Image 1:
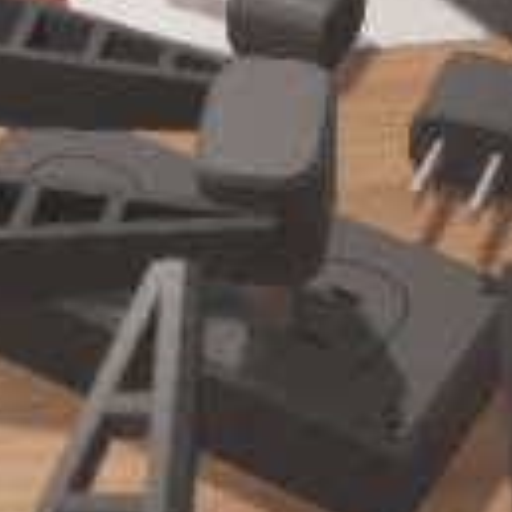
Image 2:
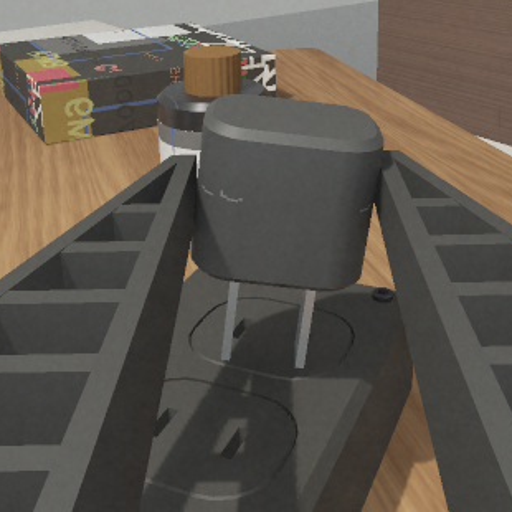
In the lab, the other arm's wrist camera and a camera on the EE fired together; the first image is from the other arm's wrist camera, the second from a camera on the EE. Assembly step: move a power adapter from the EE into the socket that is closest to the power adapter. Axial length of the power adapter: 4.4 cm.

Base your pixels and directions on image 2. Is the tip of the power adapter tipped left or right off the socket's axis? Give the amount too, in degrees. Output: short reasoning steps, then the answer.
Tip at (262,354)
30 mm back along its center line: (283,198)
If it were straight, that would be at (258,195)
The difference has a component of 24.8 px right
At about 6.15 px/mm, that's 24.8 / 6.15 = 4.0 mm
Its top leans asin(4.0 / 30) = 8° that way, so its tip points left
=> Left, 8°
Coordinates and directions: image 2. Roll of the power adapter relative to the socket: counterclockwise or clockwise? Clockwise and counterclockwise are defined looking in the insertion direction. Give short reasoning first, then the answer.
Across its tip, its midline runs from (222,350) to (302,358)
Matched to the socket, that would run from (226,341) to (300,368)
So it's rolled about 23° counterclockwise
=> Counterclockwise
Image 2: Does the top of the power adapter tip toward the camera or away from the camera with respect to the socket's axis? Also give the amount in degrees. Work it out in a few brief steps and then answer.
If it were straight, the power adapter would be seen about 56° from end-on
It's seen about 55° from end-on
Its top leans 56 - 55 = 1° toward the camera, so its tip points away from the camera
=> Toward, 1°
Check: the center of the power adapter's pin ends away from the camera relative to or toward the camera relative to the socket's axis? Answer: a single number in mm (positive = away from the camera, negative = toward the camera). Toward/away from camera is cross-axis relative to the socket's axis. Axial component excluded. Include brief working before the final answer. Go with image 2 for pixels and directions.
Image 2: tip at (262,354), socket at (271,334)
Image 1: tip at (277,296), socket at (328,316)
Let g be the gap along the axis, d the offset away from image 2's camera, and s the offset to the right in image 2
s ≈ -1.7 mm
In image 2 it looks -3.3 mm out along the axis: 0.84 g + 0.54 d = -3.3
In image 1 it looks -9.2 mm across the axis (right is positive): 1.0 d - 0.07 s = -9.2
Solving: g = 2.1 mm, d = -9.3 mm
=> -9.3
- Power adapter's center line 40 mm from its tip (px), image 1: (267,134)
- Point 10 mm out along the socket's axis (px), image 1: (330,274)
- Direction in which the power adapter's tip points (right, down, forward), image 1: [0.00, 0.63, 0.78]
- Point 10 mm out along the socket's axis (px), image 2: (270,287)
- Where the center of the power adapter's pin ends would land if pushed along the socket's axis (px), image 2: (262,364)
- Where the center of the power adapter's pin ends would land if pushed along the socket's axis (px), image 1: (276,304)
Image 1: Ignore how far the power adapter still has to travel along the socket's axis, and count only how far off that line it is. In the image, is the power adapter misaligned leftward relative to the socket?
Yes
